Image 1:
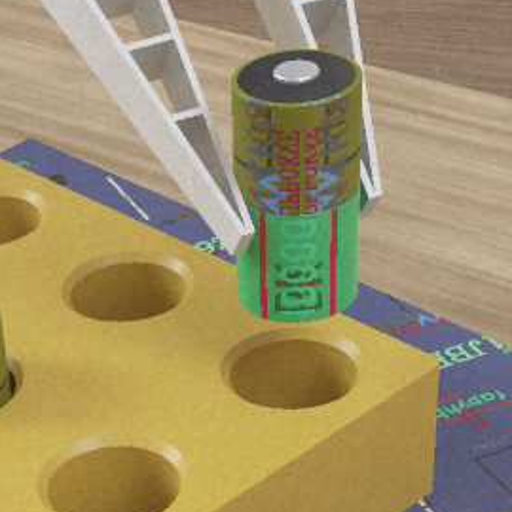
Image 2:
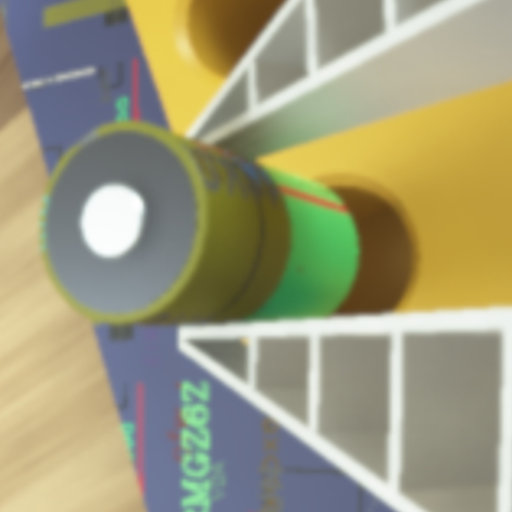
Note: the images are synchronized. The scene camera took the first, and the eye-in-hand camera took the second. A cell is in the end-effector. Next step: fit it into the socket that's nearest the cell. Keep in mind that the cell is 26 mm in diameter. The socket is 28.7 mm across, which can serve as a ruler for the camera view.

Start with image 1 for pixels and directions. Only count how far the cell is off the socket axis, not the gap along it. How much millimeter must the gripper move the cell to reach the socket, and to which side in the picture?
1 mm to the left
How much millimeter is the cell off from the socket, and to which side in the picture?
1 mm to the right
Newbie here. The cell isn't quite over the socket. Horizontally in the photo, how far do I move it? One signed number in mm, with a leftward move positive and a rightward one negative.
+1 mm
